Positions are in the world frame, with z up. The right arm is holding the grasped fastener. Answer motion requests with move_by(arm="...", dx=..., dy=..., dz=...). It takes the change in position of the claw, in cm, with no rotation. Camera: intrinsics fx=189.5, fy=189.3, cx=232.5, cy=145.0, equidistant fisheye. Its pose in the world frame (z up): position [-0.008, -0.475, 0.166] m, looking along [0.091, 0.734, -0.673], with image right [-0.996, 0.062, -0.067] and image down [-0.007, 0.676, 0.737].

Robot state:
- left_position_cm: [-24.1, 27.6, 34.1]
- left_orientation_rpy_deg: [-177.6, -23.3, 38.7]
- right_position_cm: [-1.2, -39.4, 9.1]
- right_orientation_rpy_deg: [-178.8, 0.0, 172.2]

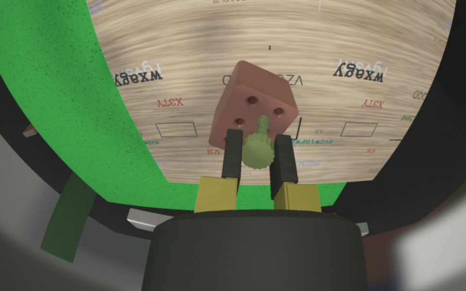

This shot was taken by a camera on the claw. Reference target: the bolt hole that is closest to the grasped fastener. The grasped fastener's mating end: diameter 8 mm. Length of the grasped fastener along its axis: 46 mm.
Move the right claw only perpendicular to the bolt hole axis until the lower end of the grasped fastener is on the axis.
move_by(arm="right", dx=0.8, dy=0.5, dz=0.0)

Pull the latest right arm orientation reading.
[-178.8, 0.0, 172.2]
